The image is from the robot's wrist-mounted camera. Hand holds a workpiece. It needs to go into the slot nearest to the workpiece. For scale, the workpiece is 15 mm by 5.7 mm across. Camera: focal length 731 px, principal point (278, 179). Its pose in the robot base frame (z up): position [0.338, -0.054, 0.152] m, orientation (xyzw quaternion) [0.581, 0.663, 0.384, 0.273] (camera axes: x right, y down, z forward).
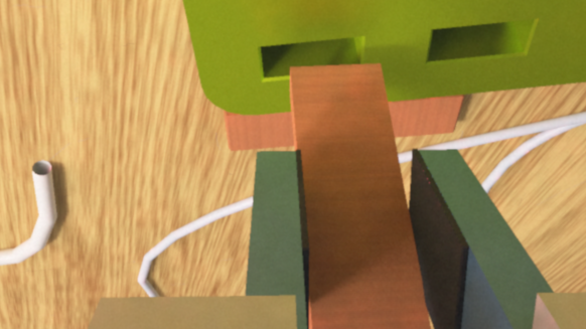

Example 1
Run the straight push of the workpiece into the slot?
No. Tilt the workpiece's rear end 3° away from the camera, pivoting on its tip. Twist it 3° counterclockwise, as seen from its rear end. Move the workpiece 3.3 mm left and 1.7 mm away from the camera. Then push it straight in.
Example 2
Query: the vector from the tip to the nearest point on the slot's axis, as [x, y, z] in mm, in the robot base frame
[2.7, -2.6, 0.0]
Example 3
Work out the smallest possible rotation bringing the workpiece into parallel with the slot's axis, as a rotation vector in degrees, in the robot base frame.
[-2, 3, 0]
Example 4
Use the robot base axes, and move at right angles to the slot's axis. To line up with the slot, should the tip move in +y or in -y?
-y
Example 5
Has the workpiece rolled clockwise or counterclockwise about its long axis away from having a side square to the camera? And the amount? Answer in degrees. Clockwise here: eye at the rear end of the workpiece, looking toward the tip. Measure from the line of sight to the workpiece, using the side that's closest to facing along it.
Clockwise, 9°
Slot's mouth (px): (311, 59)
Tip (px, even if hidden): (334, 74)
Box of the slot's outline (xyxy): [260, 38, 362, 80]
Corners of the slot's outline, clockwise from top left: (260, 48), (362, 38), (360, 70), (263, 80)
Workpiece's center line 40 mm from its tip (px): (362, 285)
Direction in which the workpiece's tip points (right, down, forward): [-0.05, -0.80, 0.60]
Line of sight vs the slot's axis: 47°
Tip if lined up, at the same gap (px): (315, 84)
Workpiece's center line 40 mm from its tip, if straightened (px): (370, 291)
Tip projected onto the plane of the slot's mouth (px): (329, 50)
